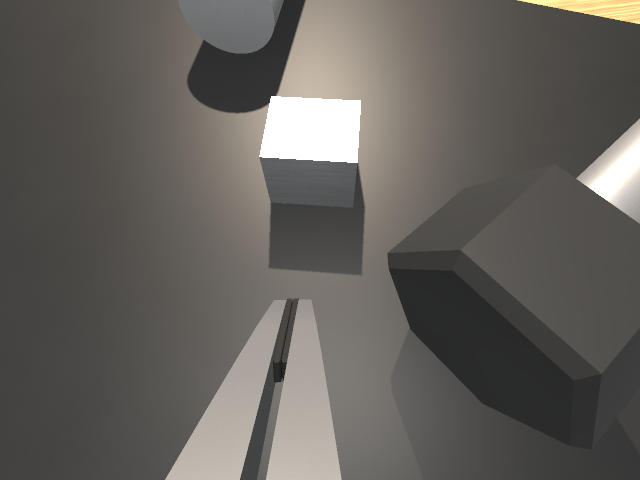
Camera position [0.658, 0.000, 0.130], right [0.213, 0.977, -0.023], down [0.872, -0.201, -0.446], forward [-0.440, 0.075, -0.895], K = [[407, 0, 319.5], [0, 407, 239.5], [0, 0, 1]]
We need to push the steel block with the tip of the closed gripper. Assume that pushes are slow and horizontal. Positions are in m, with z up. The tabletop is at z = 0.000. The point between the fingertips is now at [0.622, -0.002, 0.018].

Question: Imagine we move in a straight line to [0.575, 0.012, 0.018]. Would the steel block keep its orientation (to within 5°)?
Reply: Yes

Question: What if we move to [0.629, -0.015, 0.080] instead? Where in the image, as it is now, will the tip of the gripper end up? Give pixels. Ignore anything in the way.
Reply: [173, 243]

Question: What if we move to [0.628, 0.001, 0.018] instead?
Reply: [310, 326]

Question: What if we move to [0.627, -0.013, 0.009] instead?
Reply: [263, 341]
